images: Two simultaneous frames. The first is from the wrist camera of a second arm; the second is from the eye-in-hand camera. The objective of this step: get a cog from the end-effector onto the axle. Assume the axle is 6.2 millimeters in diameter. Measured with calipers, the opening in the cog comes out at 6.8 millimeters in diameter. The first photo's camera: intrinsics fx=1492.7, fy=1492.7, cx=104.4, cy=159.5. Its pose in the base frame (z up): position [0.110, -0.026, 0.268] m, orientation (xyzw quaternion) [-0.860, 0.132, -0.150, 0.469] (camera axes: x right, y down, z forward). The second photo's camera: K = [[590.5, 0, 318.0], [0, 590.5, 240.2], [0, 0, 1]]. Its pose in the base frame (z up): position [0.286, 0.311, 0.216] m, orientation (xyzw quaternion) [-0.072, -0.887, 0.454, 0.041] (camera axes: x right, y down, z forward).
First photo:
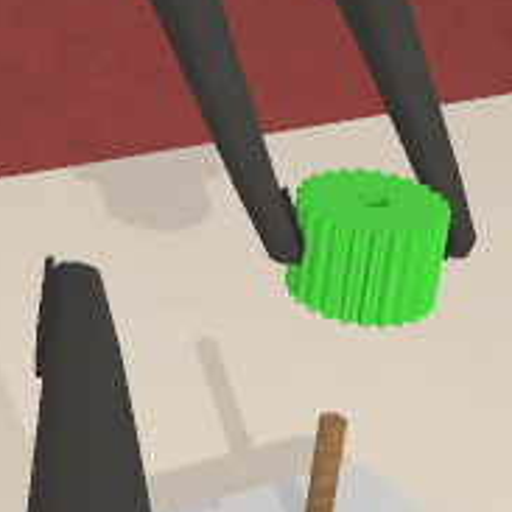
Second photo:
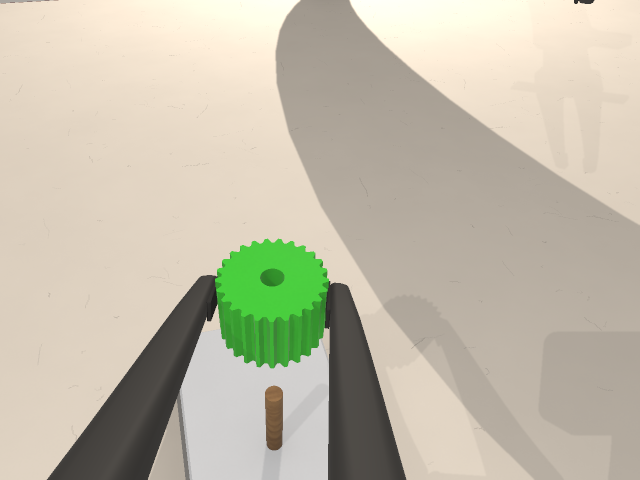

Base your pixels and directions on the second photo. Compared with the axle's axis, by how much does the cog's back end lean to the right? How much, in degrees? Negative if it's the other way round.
0.0

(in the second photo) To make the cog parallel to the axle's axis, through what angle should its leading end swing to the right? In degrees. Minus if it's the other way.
0.0

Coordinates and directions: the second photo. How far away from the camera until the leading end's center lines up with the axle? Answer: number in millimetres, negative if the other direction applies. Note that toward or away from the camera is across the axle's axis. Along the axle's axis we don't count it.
-3

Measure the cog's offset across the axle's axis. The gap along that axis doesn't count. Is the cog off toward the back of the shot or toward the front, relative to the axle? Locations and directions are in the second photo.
Toward the back
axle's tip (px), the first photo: (332, 420)
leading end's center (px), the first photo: (359, 290)
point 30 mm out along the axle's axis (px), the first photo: (351, 301)
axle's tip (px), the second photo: (273, 393)
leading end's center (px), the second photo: (272, 324)
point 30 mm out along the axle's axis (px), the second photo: (273, 339)
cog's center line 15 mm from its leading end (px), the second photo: (272, 291)
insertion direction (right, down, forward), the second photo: [-0.05, 0.72, 0.69]
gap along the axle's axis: 34 mm
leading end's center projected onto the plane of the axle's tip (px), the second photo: (273, 386)
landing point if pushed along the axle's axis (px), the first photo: (338, 426)
